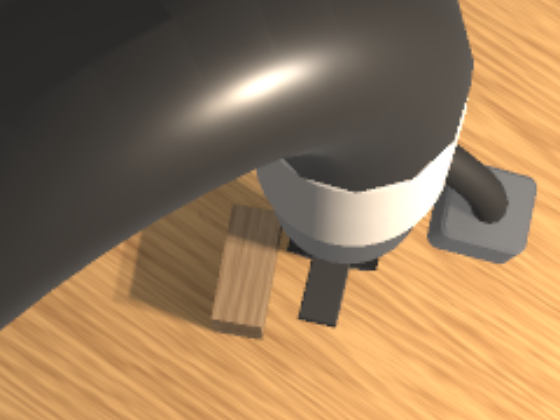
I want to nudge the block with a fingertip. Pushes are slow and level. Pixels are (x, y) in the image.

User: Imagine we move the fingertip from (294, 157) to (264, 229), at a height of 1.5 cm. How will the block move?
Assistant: It slides along with almost no turn.

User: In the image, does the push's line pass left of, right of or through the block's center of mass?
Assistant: Through it

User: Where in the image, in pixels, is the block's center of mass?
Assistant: (247, 272)

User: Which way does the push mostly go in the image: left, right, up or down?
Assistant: down
